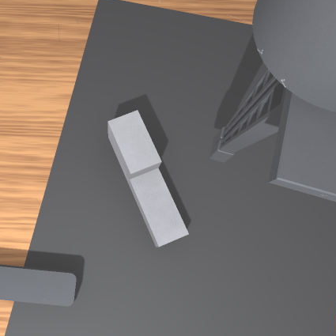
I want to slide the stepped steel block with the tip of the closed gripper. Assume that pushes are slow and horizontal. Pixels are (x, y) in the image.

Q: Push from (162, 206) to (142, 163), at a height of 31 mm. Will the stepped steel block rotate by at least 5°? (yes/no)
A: no
